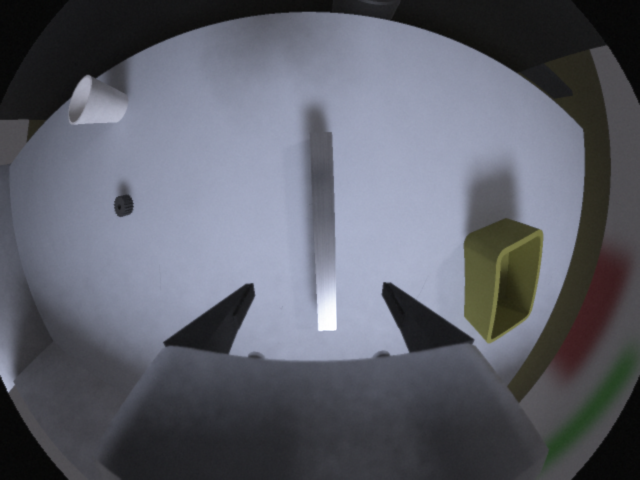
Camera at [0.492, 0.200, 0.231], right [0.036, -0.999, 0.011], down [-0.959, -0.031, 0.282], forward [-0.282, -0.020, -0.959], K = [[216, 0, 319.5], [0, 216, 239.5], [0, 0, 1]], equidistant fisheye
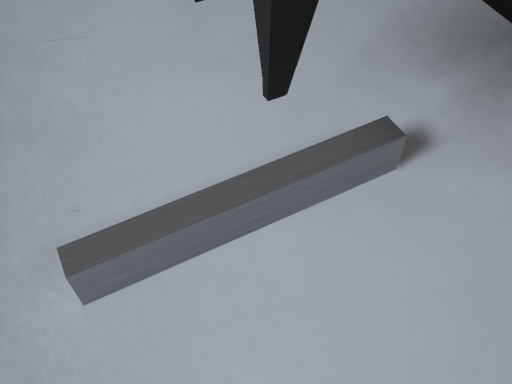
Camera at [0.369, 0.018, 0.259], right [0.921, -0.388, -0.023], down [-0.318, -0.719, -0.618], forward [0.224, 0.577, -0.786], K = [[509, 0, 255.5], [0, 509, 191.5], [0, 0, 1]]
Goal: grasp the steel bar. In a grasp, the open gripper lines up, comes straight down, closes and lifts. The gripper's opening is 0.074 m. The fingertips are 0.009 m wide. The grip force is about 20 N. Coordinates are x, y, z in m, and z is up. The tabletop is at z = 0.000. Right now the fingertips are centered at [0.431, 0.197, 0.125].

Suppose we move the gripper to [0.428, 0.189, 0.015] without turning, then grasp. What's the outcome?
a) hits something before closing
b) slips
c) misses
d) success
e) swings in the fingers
d

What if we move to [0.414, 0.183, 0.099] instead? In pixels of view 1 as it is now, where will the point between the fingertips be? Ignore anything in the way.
[337, 293]

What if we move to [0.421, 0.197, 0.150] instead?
[317, 334]

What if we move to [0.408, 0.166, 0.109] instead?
[363, 308]
